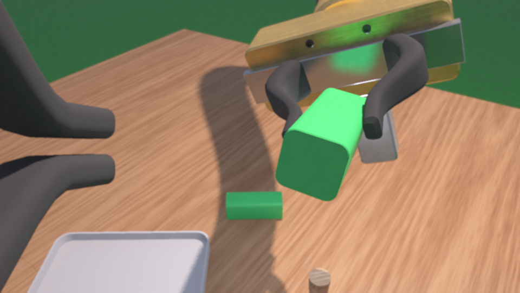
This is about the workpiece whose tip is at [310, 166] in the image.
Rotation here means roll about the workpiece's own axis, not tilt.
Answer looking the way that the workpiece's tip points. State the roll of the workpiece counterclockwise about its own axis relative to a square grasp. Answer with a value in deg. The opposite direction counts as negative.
28
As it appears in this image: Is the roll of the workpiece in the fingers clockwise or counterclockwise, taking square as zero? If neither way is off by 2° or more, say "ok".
clockwise
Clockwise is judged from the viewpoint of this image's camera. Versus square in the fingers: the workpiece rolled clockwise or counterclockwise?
clockwise
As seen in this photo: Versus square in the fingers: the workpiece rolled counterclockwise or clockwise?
clockwise
